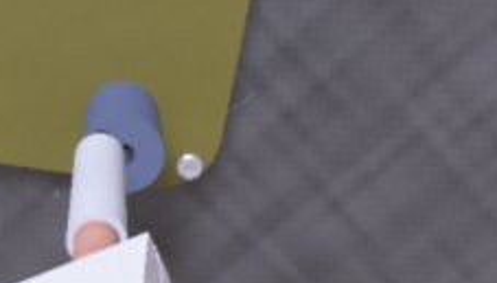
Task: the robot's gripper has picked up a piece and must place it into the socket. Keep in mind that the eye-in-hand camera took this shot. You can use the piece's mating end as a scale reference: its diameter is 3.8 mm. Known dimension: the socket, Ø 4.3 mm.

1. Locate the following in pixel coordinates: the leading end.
(100, 139)
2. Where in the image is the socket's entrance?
(123, 154)
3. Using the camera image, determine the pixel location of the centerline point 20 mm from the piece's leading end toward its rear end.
(99, 182)
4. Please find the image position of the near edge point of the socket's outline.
(123, 143)
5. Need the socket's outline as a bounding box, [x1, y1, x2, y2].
[111, 143, 135, 166]
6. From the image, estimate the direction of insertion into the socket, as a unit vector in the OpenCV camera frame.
[0.01, -0.41, 0.91]
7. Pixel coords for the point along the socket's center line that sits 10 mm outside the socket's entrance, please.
(123, 174)
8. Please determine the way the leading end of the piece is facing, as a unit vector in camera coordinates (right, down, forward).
[0.01, -0.41, 0.91]
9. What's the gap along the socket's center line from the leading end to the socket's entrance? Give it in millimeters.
11.4 mm
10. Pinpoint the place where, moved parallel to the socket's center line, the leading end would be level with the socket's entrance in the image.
(101, 118)
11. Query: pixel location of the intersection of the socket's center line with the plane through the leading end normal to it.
(123, 177)
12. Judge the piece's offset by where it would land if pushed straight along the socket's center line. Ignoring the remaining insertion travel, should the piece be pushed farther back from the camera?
Yes.
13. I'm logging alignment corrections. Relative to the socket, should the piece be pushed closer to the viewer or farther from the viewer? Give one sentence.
It should be pushed farther from the viewer.
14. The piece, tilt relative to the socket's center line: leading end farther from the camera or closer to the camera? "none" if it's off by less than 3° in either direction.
none
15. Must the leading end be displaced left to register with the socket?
No
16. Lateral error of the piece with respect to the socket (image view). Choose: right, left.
Left
